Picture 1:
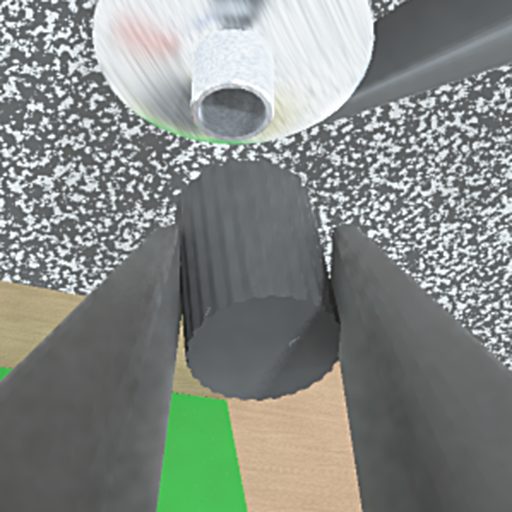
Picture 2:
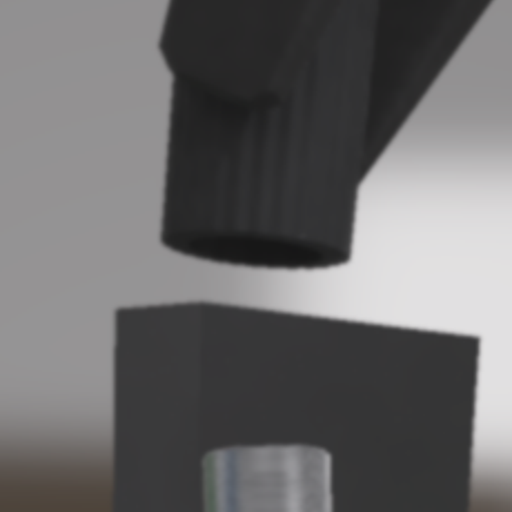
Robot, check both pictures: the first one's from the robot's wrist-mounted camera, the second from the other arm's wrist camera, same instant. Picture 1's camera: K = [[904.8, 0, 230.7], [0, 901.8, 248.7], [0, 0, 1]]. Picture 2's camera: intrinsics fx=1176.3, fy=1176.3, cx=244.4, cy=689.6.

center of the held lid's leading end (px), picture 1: (242, 213)
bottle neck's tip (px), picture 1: (232, 113)
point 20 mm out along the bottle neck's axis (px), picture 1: (231, 204)
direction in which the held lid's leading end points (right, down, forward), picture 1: [-0.10, -0.68, 0.73]
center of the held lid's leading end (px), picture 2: (256, 251)
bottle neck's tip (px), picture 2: (266, 455)
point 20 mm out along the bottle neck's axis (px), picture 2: (261, 272)
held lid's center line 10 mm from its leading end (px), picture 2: (264, 153)
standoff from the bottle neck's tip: 21.7 mm
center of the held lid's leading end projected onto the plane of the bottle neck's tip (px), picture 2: (260, 453)
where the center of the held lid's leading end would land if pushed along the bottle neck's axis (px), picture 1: (242, 113)

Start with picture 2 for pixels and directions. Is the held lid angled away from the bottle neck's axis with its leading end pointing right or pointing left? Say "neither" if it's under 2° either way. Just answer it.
left

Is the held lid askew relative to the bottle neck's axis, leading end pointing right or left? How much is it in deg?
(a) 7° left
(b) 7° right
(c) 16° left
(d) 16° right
a

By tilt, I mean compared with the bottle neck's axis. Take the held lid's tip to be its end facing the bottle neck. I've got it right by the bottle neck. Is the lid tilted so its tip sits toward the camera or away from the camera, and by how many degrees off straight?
Tip away from the camera, 9°

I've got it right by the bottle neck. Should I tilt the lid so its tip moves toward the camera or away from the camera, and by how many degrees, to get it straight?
Tip toward the camera, 9°

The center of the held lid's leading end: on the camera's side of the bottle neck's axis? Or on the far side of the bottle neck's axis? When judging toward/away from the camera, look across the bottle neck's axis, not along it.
camera's side

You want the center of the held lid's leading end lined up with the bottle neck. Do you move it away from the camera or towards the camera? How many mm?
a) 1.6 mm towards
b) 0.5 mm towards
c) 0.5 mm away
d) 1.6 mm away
d

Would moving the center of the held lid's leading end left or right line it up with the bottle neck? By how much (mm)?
0.6 mm right

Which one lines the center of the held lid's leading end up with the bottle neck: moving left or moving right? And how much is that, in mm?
0.6 mm right
